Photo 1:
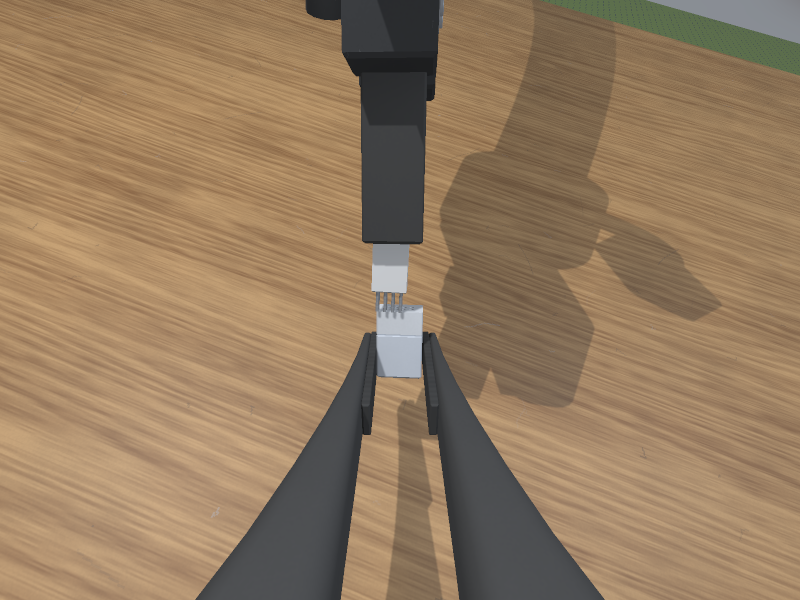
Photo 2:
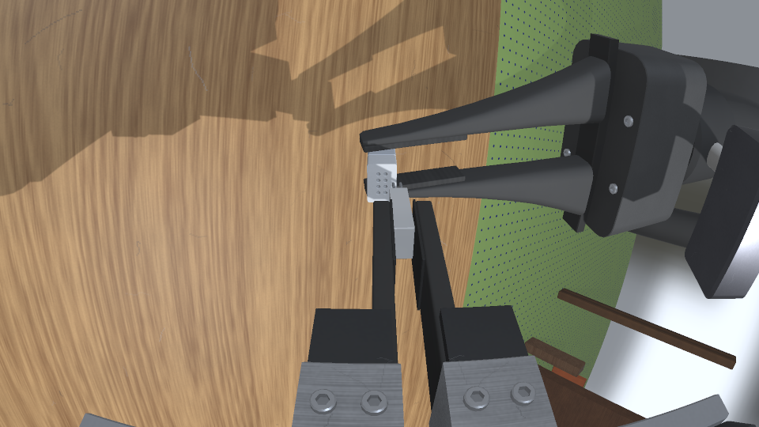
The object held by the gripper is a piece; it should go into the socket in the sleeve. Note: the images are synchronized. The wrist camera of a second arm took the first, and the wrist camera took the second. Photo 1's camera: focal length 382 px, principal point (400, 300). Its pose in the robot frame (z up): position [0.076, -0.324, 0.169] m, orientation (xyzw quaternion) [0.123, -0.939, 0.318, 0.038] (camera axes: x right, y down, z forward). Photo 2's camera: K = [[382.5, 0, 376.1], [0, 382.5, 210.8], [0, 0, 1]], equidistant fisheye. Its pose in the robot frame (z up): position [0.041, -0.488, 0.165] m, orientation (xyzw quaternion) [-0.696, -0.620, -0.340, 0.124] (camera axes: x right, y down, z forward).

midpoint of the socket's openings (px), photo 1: (400, 308)
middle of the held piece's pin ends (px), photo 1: (388, 310)
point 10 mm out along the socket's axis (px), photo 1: (400, 279)
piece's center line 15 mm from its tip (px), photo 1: (390, 266)
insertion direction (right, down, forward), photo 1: [-0.01, 0.97, 0.23]
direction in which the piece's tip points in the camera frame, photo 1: [-0.05, 0.97, 0.25]
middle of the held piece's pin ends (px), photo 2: (396, 192)
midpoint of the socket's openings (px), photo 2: (381, 183)
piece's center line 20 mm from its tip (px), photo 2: (400, 221)
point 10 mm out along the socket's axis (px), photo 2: (382, 197)
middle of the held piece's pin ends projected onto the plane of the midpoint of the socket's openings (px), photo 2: (396, 192)
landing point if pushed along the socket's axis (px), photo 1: (388, 311)
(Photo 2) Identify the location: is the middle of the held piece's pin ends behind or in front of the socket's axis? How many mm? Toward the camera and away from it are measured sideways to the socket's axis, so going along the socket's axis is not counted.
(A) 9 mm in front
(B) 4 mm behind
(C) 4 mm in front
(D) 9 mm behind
B
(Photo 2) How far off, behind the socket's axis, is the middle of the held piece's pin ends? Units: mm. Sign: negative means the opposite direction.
4
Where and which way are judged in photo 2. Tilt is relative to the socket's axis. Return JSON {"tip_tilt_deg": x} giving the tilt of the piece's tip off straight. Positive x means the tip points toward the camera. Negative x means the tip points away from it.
{"tip_tilt_deg": -1.9}
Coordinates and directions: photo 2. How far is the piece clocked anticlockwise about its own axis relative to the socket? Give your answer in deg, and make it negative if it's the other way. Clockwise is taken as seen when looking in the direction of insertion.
0.0
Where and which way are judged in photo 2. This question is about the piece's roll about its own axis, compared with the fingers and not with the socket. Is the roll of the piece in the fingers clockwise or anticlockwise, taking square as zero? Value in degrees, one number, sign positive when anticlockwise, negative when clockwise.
0.0
